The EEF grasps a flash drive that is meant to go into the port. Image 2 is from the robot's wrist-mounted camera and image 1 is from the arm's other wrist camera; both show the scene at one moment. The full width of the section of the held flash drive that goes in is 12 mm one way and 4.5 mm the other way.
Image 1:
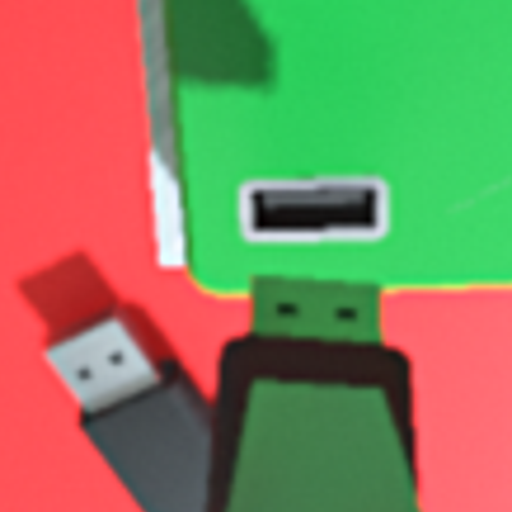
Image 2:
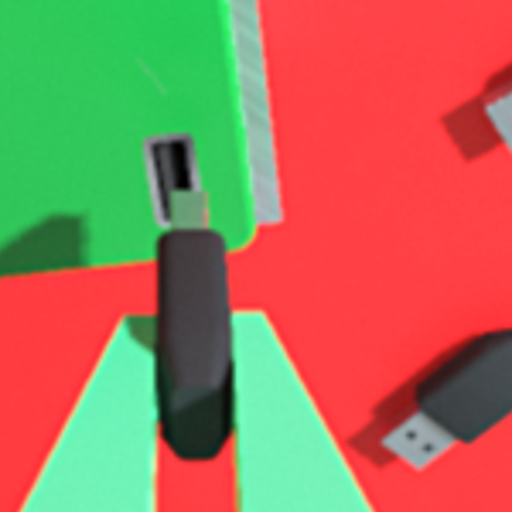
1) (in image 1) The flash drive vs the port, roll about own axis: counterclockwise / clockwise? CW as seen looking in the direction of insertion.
Clockwise
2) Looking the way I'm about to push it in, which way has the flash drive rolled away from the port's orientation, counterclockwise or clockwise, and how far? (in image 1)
Clockwise, 7°.
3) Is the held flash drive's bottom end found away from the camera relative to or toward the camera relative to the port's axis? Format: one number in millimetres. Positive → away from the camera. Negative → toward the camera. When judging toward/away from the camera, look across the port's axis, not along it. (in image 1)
2
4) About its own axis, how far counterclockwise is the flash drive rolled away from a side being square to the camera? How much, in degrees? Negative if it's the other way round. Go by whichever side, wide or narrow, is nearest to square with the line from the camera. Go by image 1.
-4
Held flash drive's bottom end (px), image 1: (315, 298)
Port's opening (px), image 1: (314, 209)
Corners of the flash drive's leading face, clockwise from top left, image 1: (251, 272), (382, 282), (377, 323), (248, 313)
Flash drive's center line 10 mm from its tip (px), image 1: (314, 361)
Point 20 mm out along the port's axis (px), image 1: (315, 324)
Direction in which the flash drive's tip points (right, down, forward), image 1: [0.00, -0.59, 0.81]
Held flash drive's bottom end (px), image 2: (188, 230)
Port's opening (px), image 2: (174, 180)
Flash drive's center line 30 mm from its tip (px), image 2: (195, 380)
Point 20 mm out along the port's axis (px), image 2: (174, 263)
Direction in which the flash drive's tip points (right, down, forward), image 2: [-0.03, -0.59, 0.81]
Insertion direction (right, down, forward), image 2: [-0.02, -0.58, 0.82]
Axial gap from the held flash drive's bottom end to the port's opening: 13 mm
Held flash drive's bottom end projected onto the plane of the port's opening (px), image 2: (187, 179)
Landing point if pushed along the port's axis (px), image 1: (314, 226)
